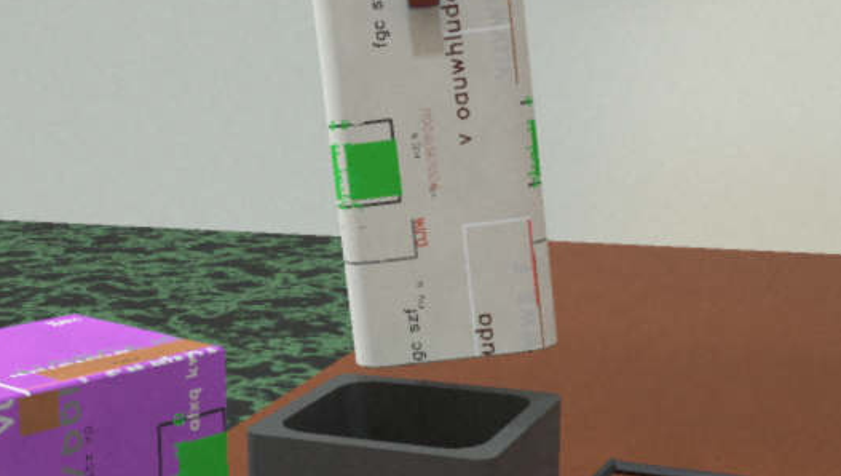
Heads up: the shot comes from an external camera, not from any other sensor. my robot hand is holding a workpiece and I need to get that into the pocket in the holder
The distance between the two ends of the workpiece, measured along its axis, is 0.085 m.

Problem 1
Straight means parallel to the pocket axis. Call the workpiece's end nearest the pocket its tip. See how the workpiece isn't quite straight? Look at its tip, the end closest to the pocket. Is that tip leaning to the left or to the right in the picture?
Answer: Right
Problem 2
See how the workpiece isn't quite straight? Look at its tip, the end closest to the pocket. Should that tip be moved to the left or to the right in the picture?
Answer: Left
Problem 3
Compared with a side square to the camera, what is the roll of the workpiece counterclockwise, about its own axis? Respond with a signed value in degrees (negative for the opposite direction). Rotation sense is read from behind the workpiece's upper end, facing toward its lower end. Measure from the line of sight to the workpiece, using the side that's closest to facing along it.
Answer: 0
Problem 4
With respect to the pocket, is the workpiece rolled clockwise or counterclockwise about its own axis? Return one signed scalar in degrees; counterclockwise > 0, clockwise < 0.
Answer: 20
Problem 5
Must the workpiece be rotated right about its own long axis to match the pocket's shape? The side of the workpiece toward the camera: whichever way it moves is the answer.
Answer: no
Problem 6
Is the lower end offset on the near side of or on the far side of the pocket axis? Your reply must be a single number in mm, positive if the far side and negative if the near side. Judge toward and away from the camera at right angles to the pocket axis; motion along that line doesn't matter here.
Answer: 23.5
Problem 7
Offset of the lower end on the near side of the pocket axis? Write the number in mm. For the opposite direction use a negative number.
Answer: -23.5
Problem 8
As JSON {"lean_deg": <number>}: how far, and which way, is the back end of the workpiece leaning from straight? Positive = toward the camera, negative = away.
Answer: {"lean_deg": -2}
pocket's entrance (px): [408, 412]
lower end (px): [454, 341]
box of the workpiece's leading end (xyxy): [357, 315, 557, 370]
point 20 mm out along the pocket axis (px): [408, 314]
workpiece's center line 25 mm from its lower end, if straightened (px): [455, 225]
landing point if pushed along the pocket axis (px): [454, 383]
